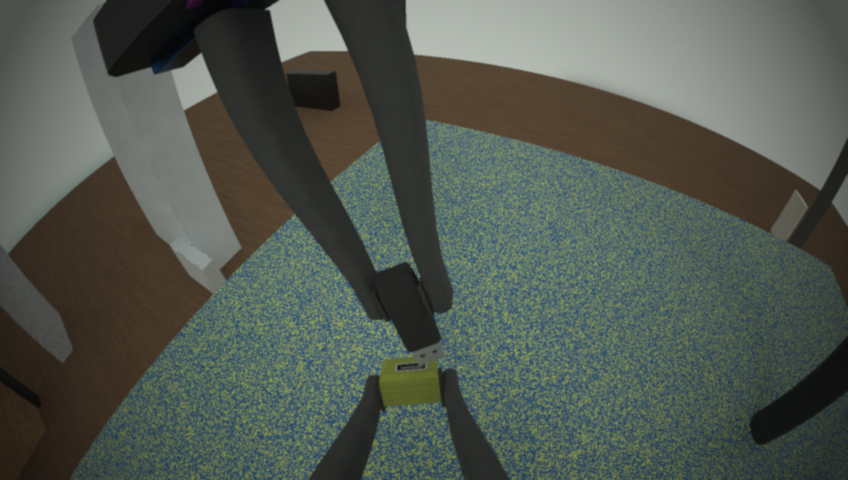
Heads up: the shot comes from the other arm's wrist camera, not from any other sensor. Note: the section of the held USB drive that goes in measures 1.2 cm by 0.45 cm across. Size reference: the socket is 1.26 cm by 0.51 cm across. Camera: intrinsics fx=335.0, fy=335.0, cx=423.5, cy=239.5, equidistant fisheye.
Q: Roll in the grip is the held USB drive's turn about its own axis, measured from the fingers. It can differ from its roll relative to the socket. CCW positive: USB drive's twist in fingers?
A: +20.1°

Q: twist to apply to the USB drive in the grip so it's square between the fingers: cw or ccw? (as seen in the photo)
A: cw

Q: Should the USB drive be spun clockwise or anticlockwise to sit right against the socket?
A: clockwise

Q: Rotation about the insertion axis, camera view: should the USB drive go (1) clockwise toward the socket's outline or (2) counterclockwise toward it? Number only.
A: 1

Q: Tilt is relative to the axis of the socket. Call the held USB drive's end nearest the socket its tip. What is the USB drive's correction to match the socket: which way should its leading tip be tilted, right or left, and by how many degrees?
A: Left, 12.8 degrees

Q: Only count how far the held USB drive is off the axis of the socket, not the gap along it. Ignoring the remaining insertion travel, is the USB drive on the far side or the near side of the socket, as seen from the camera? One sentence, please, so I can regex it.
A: It is on the near side.

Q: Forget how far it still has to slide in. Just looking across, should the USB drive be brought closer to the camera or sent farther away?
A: farther away

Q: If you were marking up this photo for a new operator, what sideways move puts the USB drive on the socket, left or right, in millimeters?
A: Left, 9.1 mm

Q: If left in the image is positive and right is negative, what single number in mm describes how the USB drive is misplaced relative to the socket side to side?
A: -9.1 mm

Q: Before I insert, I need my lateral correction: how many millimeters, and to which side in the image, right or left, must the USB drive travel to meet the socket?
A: 9.1 mm, left

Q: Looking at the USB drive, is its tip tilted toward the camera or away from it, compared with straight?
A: away

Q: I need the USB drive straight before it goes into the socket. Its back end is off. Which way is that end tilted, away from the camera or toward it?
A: Toward the camera.

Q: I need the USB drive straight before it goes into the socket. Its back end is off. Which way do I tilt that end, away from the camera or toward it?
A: Away from the camera.
